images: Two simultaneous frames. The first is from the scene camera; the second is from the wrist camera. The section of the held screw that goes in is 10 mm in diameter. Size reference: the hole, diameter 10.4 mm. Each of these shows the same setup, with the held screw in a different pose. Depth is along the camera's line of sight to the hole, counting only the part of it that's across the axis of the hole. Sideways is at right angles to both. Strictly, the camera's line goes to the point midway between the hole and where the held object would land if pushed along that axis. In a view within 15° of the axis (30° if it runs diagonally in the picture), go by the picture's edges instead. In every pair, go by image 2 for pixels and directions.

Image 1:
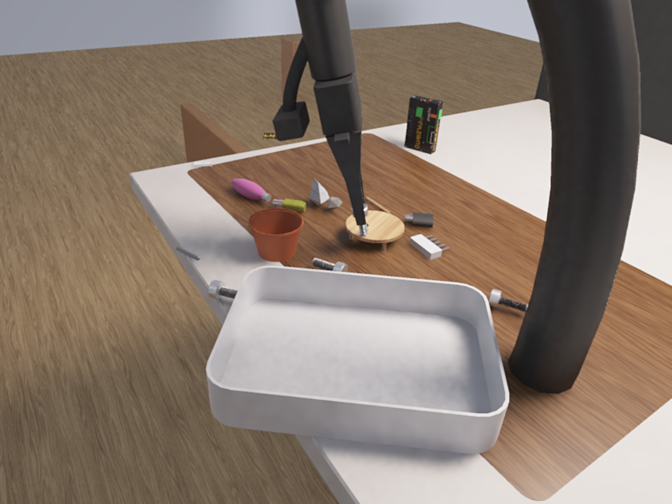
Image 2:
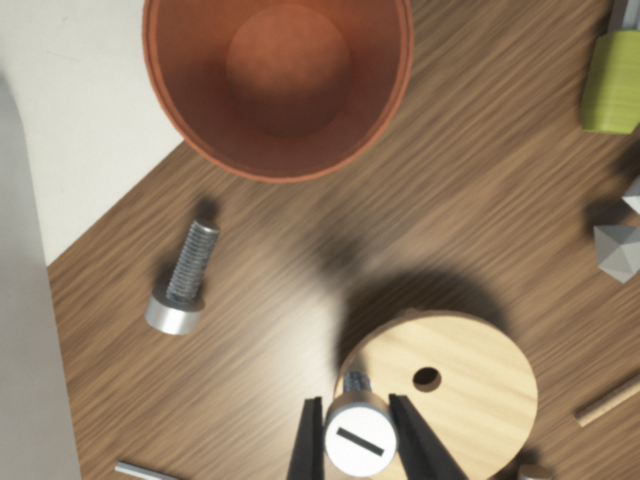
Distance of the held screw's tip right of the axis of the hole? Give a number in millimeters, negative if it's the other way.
-23.5

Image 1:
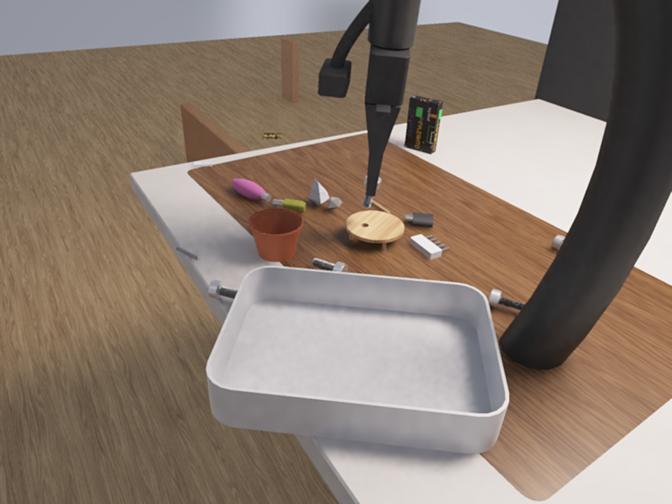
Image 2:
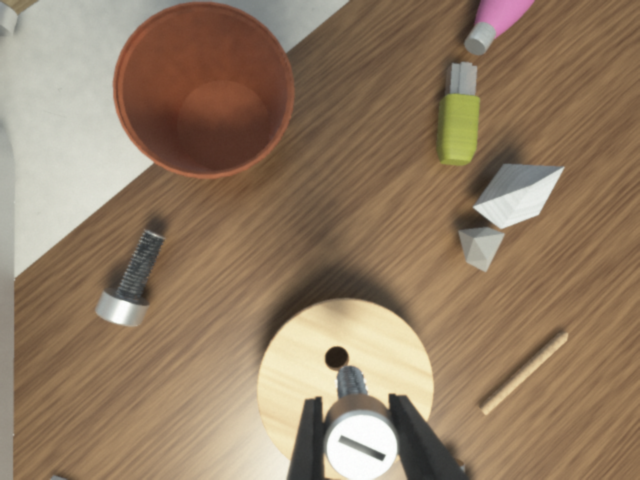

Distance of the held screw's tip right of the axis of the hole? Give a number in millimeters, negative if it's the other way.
1.3

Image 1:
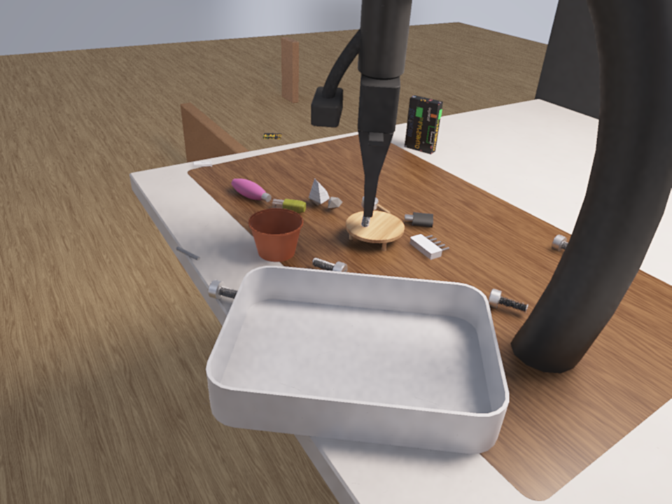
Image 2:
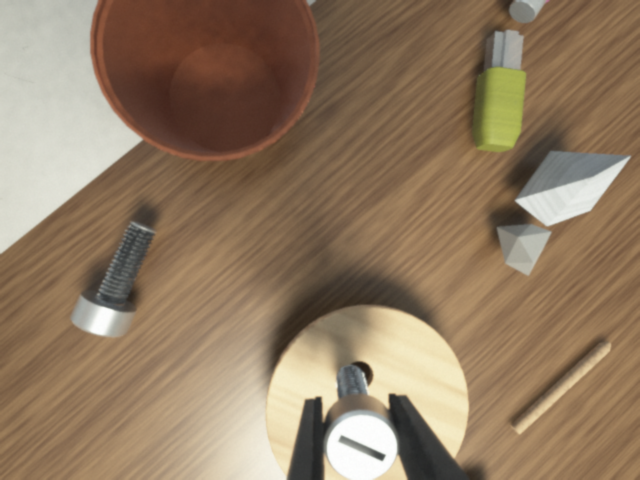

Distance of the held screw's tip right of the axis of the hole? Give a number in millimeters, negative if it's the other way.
-3.2

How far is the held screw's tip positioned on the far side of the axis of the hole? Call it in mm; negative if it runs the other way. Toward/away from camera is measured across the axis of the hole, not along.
-1.8
